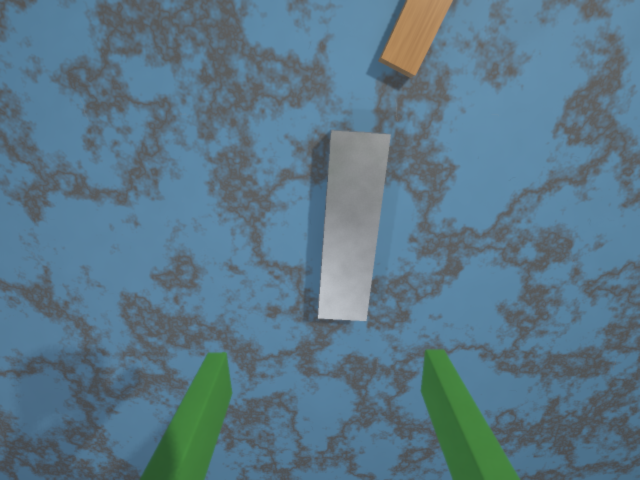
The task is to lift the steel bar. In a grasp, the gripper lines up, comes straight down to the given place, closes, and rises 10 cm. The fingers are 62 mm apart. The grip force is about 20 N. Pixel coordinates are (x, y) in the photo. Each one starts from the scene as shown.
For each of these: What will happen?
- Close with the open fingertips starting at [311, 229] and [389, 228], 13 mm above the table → It's held firmly, and lifts cleanly.
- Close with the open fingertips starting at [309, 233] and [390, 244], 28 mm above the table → The fingers miss it, and close on air.
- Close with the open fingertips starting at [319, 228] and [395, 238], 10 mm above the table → It's held firmly, and lifts cleanly.
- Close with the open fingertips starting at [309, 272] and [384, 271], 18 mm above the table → It swings in the fingers, since they grip too far from its center of mass.
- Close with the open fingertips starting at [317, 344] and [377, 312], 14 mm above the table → A finger catches its edge, and pushes it aside.
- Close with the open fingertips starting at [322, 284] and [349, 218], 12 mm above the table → A finger hits the steel bar on the way in.
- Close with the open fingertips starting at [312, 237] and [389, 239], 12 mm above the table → It's held firmly, and lifts cleanly.
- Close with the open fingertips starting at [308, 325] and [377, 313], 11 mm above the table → It slips out as the fingers close.
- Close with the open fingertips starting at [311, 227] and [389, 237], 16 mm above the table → It's held firmly, and lifts cleanly.
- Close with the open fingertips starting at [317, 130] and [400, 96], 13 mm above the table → A finger catches its edge, and pushes it aside.
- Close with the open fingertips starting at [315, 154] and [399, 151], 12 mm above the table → It swings in the fingers, since they grip too far from its center of mass.
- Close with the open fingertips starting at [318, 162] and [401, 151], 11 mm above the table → It swings in the fingers, since they grip too far from its center of mass.
